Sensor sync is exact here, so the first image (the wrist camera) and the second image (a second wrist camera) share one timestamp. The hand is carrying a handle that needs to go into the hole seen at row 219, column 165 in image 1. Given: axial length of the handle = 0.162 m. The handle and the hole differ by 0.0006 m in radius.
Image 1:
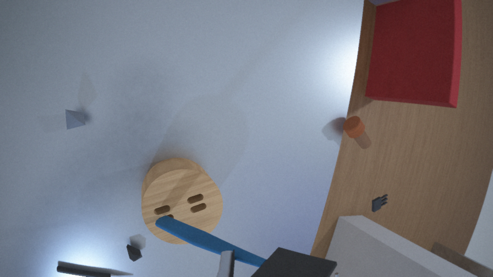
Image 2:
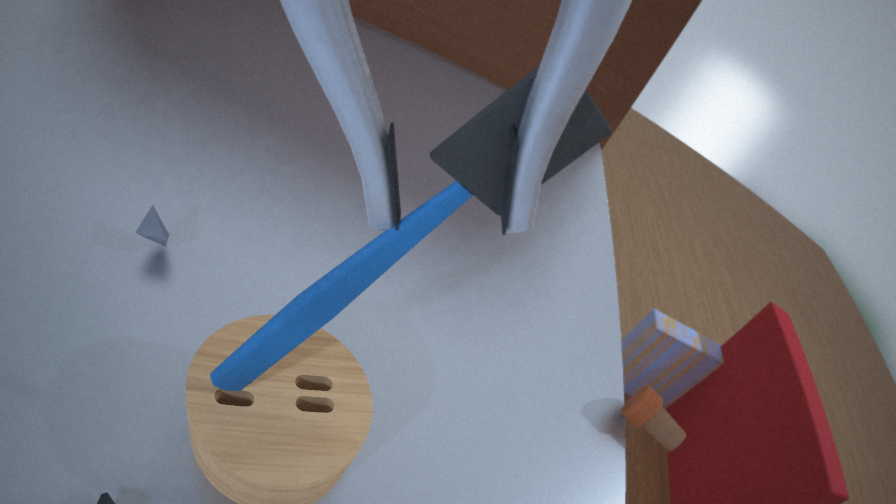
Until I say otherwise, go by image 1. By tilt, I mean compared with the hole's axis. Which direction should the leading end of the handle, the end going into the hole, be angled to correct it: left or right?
right
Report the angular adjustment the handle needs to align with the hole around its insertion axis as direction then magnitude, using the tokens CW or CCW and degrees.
CW 3
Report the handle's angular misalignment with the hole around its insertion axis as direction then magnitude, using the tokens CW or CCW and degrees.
CCW 3
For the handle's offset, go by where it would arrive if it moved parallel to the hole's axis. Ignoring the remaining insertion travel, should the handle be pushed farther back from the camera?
Yes.
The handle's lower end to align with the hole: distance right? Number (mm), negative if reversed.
5.6
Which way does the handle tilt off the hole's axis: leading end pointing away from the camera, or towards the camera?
Away
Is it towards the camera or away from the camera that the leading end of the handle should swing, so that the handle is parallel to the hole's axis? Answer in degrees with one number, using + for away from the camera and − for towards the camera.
-7
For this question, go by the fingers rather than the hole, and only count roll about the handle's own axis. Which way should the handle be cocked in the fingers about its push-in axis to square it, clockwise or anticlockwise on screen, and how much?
clockwise, 22°
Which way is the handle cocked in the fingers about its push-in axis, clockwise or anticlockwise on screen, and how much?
anticlockwise, 22°
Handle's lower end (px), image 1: (159, 219)
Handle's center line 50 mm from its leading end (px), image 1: (191, 234)
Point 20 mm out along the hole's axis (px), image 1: (167, 229)
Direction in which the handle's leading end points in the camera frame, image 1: [-0.74, 0.01, 0.67]
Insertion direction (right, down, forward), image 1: [-0.38, -0.17, 0.91]
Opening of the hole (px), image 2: (234, 397)
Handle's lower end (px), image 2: (222, 385)
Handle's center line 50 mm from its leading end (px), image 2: (295, 324)
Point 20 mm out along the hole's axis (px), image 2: (236, 373)
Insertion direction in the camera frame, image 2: [-0.41, 0.68, 0.61]
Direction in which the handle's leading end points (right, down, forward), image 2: [-0.76, 0.56, 0.33]
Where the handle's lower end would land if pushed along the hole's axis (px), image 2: (221, 389)
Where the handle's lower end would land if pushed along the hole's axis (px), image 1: (159, 218)
